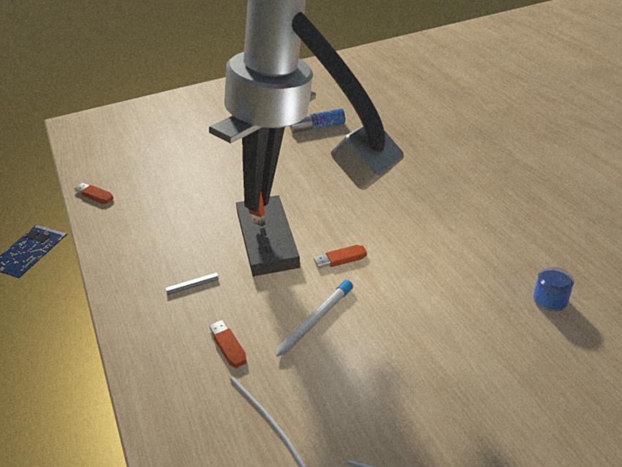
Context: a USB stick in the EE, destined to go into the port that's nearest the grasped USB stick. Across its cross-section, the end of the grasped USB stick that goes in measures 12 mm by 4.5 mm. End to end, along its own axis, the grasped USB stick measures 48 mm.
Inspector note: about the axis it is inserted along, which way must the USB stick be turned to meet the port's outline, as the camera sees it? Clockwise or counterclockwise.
clockwise
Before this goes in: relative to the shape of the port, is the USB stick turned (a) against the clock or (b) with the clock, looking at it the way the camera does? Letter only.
a
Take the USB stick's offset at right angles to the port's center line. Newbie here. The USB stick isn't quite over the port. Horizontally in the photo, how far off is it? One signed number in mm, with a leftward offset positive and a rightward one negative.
+3.0 mm
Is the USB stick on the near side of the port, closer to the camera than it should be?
No
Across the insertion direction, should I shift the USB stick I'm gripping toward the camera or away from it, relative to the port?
I should shift it toward the camera.
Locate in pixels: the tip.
(259, 223)
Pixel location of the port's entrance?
(263, 232)
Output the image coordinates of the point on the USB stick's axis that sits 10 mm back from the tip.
(257, 215)
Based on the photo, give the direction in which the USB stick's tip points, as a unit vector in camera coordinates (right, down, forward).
[0.13, 0.79, 0.60]
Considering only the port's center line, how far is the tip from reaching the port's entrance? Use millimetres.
7.2 mm
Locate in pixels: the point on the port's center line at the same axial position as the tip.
(262, 226)
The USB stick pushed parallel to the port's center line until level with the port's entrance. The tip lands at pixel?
(259, 229)
